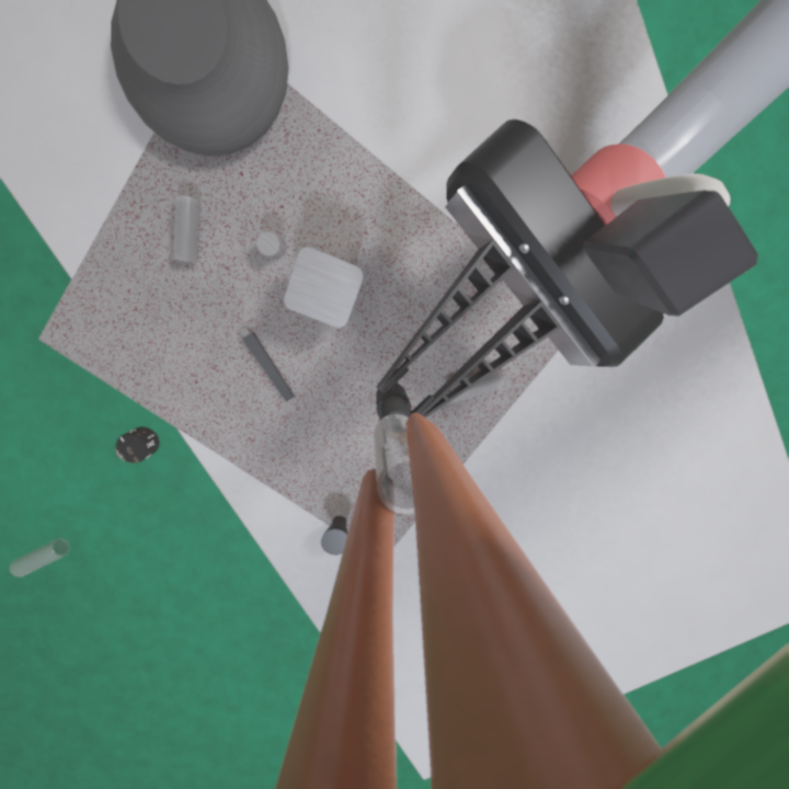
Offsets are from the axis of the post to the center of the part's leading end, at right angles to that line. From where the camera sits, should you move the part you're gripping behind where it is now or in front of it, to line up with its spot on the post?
Behind

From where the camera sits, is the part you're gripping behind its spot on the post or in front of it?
In front

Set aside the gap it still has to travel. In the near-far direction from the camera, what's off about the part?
It's too near the camera.

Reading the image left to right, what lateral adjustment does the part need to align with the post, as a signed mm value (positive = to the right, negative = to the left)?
+2.2 mm

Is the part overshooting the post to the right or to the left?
left
